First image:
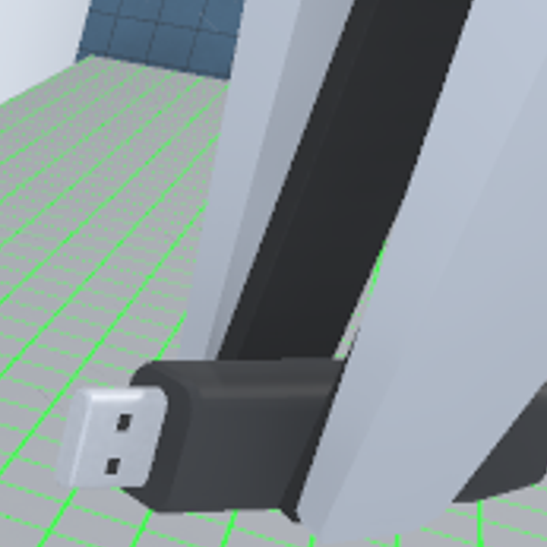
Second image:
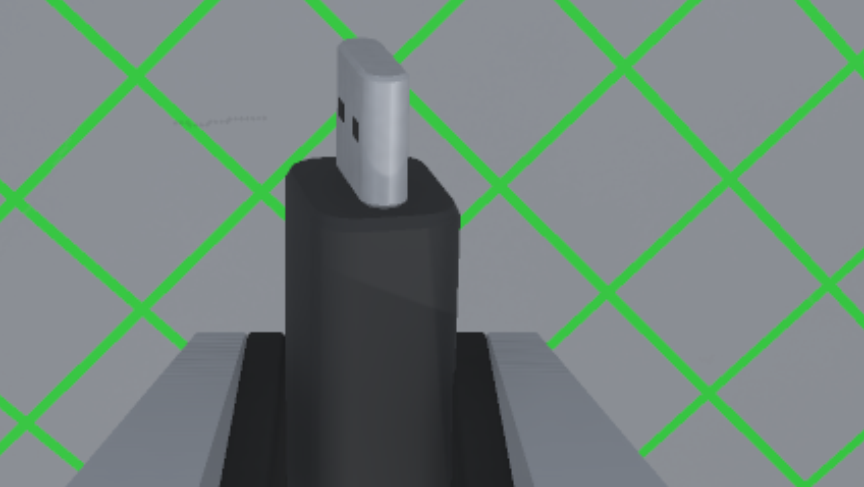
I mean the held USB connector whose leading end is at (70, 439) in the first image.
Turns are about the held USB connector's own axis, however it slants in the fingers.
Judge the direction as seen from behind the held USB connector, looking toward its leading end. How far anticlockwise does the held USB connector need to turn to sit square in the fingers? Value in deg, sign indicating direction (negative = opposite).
+13

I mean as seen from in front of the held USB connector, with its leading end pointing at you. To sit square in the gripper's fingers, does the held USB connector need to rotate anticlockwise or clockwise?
Clockwise

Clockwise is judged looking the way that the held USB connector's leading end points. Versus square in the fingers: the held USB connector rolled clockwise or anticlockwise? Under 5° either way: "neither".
Clockwise
